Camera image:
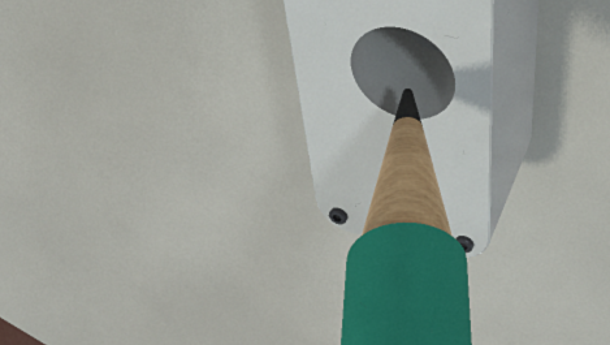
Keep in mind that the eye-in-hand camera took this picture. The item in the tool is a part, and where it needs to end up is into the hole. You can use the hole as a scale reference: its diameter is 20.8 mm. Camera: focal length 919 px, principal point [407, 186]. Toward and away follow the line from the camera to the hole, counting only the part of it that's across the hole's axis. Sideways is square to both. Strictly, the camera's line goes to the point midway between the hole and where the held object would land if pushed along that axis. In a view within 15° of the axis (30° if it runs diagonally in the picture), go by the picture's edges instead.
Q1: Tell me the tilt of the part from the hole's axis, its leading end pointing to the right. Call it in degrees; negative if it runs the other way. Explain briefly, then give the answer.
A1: Leading end at [407, 92]
50 mm back along its center line: [406, 310]
If it were straight, that would be at [290, 294]
The difference has a component of 106.8 px to the right
At about 6.92 px/mm, that's 106.8 / 6.92 = 15.4 mm
Its rear end leans asin(15.4 / 50) = 18° that way, so its leading end points to the left
Answer: -18

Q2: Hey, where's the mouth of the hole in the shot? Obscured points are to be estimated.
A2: [402, 74]

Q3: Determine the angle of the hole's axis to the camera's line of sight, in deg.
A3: 42°

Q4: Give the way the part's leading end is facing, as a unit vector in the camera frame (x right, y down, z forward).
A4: [0.00, -0.70, 0.72]

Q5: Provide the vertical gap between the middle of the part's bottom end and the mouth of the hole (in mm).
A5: 4.4 mm

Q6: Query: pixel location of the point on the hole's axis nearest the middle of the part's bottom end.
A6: [394, 88]

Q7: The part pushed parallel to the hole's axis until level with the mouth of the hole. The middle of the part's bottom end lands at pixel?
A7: [415, 78]
